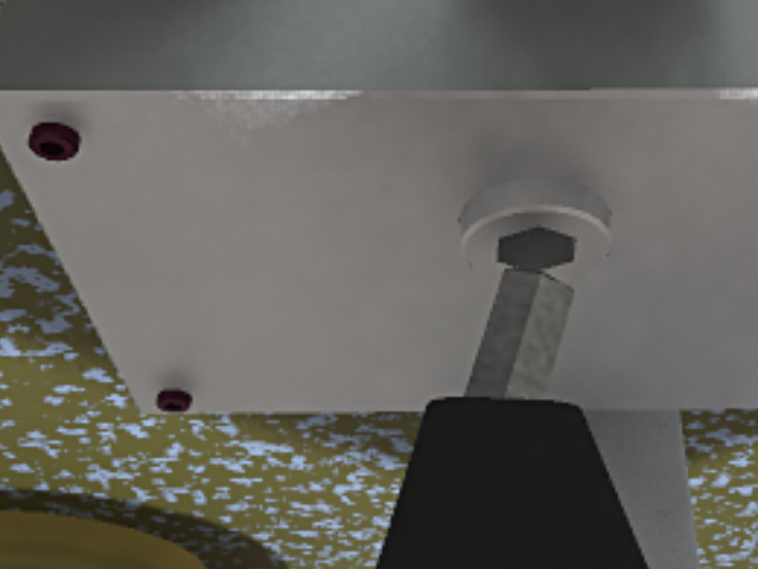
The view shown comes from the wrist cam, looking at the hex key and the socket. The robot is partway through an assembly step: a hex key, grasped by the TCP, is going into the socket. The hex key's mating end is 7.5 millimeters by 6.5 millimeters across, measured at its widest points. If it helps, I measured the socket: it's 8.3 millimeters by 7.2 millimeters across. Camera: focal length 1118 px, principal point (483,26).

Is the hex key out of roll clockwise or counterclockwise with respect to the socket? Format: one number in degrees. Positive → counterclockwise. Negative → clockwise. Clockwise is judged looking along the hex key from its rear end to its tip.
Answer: -5
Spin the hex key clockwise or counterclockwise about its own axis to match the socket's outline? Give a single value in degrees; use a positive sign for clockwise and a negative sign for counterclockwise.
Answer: -5
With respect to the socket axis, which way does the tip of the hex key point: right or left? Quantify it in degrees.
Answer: Right, 19°
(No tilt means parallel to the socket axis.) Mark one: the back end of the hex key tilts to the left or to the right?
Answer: left
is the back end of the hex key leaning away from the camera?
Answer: yes
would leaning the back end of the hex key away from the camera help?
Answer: no
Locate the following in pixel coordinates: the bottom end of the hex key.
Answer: (538,282)
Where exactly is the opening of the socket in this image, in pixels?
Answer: (536,250)
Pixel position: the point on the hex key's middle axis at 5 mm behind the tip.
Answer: (522,335)
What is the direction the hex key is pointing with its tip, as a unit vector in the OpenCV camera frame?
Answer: [0.31, -0.81, 0.50]
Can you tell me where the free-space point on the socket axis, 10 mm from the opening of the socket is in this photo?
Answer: (541,352)
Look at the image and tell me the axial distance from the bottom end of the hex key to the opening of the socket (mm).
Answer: 3.3 mm
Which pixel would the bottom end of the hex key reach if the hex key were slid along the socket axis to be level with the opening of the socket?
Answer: (536,250)
